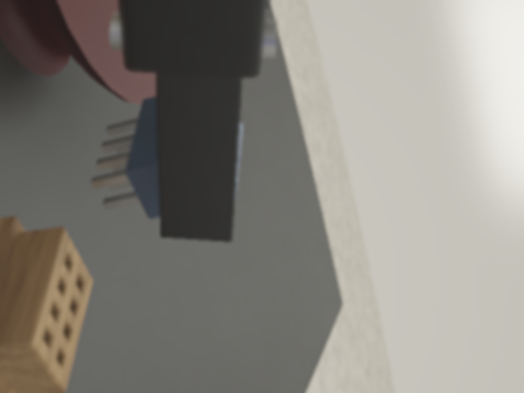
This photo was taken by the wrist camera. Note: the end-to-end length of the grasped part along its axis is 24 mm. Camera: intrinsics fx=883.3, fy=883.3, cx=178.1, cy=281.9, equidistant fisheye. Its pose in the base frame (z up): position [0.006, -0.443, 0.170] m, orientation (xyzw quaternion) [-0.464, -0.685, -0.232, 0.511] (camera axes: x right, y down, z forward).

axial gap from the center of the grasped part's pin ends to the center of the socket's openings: 0.8 mm

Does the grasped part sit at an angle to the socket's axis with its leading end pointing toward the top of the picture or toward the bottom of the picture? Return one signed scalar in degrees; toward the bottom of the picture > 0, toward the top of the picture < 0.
4

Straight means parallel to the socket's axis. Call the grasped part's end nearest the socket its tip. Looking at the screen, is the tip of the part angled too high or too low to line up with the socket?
Too low
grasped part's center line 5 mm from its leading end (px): (131, 160)
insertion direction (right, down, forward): [-0.95, 0.10, 0.30]

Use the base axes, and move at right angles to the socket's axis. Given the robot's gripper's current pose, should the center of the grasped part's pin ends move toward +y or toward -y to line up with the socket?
-y
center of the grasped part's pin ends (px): (106, 166)

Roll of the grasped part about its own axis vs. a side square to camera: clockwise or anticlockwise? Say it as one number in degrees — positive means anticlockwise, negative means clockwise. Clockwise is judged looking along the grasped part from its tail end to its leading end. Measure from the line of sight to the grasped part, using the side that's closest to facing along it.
35

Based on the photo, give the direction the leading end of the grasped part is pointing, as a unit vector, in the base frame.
[0.03, -0.03, -1.00]

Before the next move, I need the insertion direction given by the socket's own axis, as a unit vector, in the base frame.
[-0.02, -0.09, -1.00]
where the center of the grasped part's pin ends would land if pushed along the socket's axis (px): (102, 167)

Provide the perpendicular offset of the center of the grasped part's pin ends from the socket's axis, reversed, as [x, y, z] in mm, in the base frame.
[32.2, -6.3, -0.1]

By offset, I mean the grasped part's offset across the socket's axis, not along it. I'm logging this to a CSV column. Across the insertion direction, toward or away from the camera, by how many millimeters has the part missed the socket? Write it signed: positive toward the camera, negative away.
-23.4

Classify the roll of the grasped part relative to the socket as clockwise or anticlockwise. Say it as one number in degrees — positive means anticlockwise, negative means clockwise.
-3

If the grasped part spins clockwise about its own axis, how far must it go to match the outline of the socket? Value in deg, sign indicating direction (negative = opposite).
-3

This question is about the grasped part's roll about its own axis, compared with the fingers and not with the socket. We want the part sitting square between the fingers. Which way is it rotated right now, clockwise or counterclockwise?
Right now it's rotated clockwise, by 4°.

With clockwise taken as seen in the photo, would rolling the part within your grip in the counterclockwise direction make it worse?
No
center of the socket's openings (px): (65, 308)
